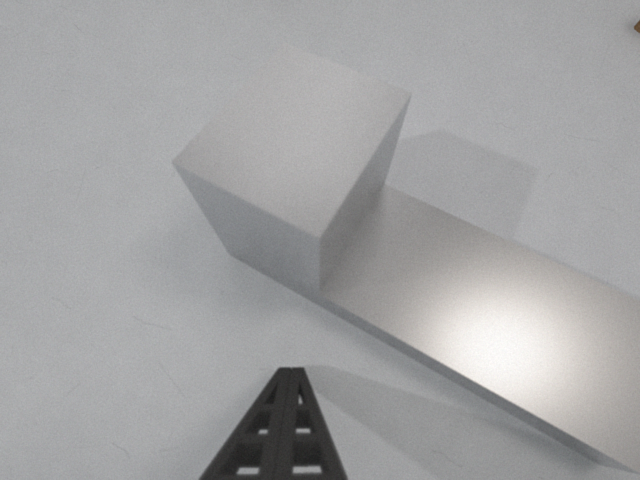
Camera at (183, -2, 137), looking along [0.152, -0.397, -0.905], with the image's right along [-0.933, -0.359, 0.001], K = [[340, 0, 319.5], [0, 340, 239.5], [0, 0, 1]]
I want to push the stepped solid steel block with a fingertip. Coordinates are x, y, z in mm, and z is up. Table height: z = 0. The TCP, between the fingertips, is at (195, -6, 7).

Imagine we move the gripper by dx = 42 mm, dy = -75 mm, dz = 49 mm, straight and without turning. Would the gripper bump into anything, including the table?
Yes

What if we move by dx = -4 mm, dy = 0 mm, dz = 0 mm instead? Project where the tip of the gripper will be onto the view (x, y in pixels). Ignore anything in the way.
(302, 378)

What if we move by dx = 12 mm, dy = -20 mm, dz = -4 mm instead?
(284, 313)

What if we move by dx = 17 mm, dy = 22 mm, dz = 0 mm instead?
(218, 419)
